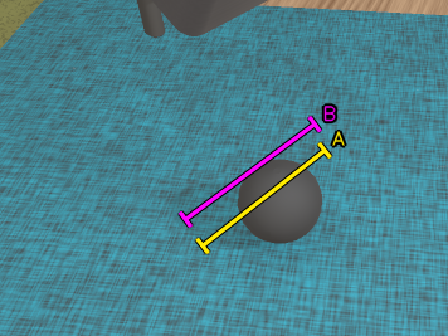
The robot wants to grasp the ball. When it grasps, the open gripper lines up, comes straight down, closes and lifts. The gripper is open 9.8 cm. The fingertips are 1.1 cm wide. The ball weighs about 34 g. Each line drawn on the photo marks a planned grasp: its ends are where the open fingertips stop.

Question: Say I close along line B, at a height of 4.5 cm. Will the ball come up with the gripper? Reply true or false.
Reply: false
